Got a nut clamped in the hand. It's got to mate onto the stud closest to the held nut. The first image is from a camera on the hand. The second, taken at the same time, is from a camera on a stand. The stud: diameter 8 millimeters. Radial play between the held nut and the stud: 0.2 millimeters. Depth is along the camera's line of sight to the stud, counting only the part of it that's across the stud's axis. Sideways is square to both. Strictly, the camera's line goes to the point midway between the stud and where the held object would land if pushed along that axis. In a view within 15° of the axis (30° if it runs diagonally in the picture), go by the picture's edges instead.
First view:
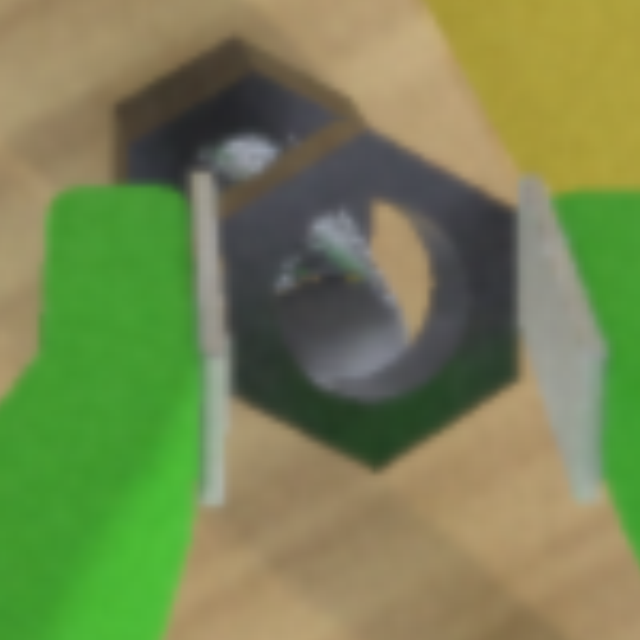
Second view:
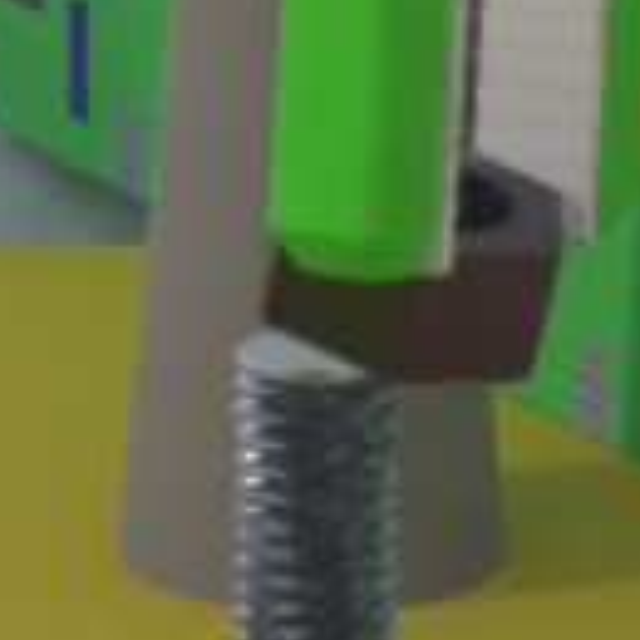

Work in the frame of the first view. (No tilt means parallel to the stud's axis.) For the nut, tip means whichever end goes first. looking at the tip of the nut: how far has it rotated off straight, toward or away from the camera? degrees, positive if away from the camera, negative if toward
+13°
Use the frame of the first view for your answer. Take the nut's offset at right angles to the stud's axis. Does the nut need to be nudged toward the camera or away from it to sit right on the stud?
Away from it
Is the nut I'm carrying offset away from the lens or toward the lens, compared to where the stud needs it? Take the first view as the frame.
It's offset toward the lens.
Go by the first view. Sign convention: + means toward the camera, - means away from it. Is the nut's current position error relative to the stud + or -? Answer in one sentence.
The error is +.
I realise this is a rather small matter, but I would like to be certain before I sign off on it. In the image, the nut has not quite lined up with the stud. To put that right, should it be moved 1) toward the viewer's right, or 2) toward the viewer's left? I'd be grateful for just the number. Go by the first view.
2
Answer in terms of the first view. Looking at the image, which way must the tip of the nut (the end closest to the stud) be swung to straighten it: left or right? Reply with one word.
right
